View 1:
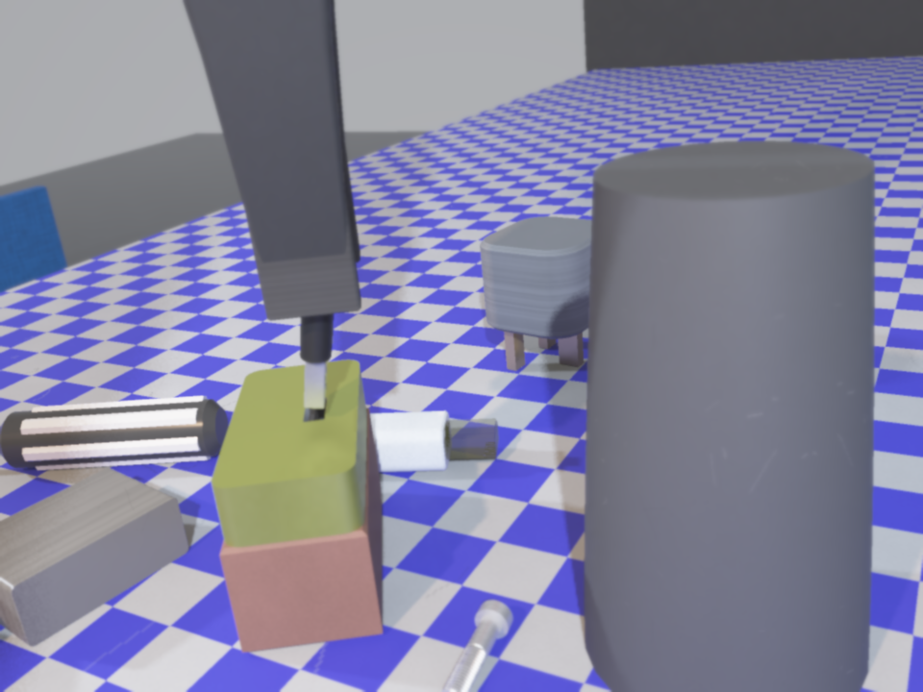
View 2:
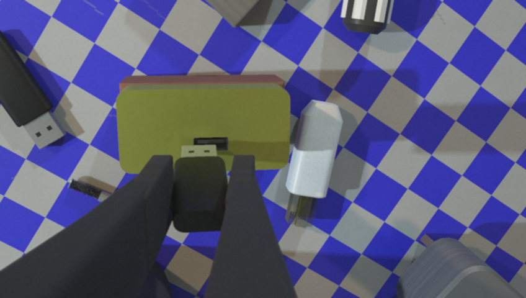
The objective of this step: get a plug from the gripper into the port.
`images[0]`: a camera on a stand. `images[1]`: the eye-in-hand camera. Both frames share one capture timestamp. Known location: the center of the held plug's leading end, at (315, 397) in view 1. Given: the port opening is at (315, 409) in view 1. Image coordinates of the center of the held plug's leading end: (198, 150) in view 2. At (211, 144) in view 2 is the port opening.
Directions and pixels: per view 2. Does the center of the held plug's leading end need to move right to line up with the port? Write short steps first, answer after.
Tip at (198, 150), port at (211, 144)
Gap along the axis ≈ 5.0 mm
Pushed straight in, it lands at (198, 147)
Its miss has a component of 12.4 px left
Scale that way ≈ 2.76 px/mm
Offset = 12.4 / 2.76 = 4.5 mm
Final answer: Yes

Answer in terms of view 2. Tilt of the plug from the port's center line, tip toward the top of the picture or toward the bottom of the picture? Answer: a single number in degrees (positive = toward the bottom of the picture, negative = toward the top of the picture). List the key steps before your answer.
Tip at (198, 150)
30 mm back along its center line: (201, 190)
If it were straight, that would be at (200, 174)
The difference has a component of 16.5 px toward the bottom of the picture
At about 3.16 px/mm, that's 16.5 / 3.16 = 5.2 mm
Its tail end leans asin(5.2 / 30) = 10° that way, so its tip points toward the top of the picture
Final answer: -10

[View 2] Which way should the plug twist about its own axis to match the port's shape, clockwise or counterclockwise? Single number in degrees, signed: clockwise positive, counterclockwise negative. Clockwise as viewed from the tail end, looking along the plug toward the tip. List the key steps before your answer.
Across its tip, its midline runs from (181, 151) to (215, 150)
Matched to the port, that would run from (181, 151) to (215, 150)
So it's rolled about 0°
Final answer: 0

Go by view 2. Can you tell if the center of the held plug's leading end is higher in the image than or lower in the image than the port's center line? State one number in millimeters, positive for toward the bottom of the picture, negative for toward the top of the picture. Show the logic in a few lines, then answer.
Tip at (198, 150), port at (211, 144)
Gap along the axis ≈ 5.0 mm
Pushed straight in, it lands at (198, 147)
Its miss has a component of 2.9 px toward the bottom of the picture
Scale that way ≈ 2.67 px/mm
Offset = 2.9 / 2.67 = 1.1 mm
Final answer: 1.1
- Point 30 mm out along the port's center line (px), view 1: (295, 291)
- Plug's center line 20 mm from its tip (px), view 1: (317, 317)
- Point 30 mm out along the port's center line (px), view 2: (214, 166)
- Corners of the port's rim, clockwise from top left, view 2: (193, 137), (228, 136), (228, 150), (193, 151)
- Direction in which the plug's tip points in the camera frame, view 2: [-0.13, -0.40, 0.91]
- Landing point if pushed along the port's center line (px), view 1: (318, 416)

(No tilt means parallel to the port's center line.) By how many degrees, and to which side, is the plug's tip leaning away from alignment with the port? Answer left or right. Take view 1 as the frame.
10 degrees, left

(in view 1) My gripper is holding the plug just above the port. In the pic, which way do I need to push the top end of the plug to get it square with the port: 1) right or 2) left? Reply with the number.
2
